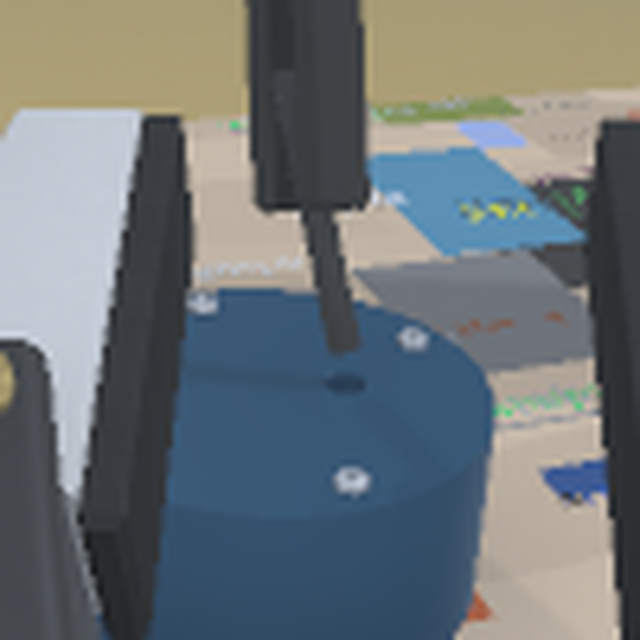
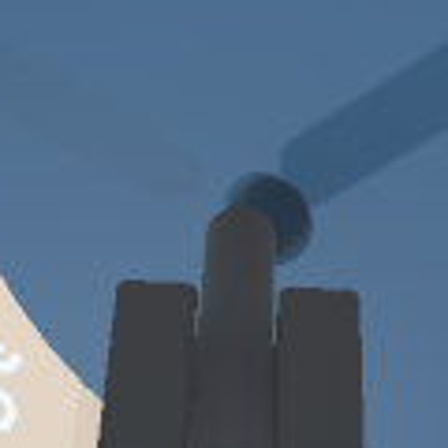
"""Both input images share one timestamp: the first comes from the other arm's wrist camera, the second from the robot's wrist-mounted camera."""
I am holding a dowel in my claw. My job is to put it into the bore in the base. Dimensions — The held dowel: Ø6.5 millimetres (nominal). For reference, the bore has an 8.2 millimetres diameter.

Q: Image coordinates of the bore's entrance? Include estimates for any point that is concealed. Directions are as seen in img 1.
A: (344, 381)

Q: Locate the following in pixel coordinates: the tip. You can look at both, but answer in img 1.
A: (345, 349)

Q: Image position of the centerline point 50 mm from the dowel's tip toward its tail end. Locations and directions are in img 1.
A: (292, 90)

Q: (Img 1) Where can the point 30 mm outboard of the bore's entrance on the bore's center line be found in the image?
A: (355, 239)

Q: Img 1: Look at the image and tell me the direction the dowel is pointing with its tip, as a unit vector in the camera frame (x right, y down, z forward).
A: [0.19, 0.95, 0.23]

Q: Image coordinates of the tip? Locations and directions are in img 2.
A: (240, 238)

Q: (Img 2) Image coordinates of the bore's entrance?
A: (266, 219)

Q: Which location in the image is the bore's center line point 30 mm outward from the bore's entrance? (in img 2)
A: (141, 326)

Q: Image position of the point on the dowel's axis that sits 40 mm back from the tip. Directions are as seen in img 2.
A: (232, 418)

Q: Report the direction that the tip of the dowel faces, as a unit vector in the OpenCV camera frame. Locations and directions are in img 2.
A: [0.07, -0.42, 0.91]

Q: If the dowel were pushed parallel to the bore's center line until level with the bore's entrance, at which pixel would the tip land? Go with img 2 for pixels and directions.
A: (267, 215)

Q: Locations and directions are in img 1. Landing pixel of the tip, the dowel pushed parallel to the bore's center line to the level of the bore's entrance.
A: (342, 382)

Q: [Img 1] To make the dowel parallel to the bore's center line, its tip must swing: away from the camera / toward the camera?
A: Away

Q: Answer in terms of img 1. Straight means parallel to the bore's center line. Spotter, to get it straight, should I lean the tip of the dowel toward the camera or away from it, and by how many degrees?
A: Away from the camera, 14°

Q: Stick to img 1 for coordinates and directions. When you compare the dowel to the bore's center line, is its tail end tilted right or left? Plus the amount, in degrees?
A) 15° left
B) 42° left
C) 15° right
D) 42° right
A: A

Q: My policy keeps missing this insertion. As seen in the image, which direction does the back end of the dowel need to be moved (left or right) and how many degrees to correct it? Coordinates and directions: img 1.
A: Right, 15 degrees

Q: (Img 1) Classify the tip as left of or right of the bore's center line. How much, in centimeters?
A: 0.0 cm

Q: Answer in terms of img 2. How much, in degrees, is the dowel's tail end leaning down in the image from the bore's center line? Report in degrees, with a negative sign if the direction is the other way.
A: 0
